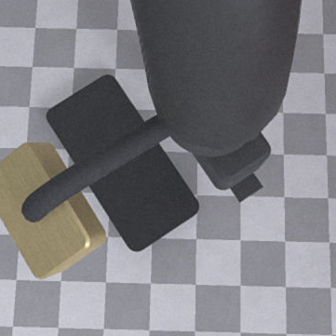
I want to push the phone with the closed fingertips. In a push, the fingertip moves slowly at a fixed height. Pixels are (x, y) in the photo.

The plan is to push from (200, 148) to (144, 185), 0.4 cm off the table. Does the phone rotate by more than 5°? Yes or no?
Yes
